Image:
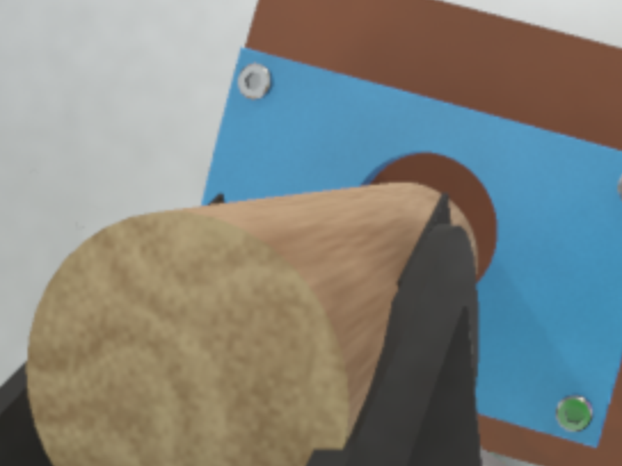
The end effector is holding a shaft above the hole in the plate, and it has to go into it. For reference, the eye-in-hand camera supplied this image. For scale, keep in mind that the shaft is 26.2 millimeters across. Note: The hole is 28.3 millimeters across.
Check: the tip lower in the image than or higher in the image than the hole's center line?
lower
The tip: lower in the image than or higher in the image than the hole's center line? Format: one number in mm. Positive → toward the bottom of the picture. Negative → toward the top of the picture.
+4
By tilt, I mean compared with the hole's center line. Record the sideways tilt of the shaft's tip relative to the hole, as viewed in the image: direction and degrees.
Left, 6°
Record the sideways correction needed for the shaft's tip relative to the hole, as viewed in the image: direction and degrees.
Right, 6°
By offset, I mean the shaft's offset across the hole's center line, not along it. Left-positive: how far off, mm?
1 mm
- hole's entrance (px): (421, 229)
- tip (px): (402, 258)
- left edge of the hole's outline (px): (347, 229)
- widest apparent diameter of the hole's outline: 156 px
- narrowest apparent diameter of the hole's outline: 148 px
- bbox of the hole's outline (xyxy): [348, 152, 497, 306]
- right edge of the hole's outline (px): (497, 229)
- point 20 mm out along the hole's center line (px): (392, 236)
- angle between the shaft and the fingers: 22 degrees
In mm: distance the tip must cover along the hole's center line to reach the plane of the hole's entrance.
Can't tell exactly from nearly end-on: probably 0 to 20 mm. A side view would help.
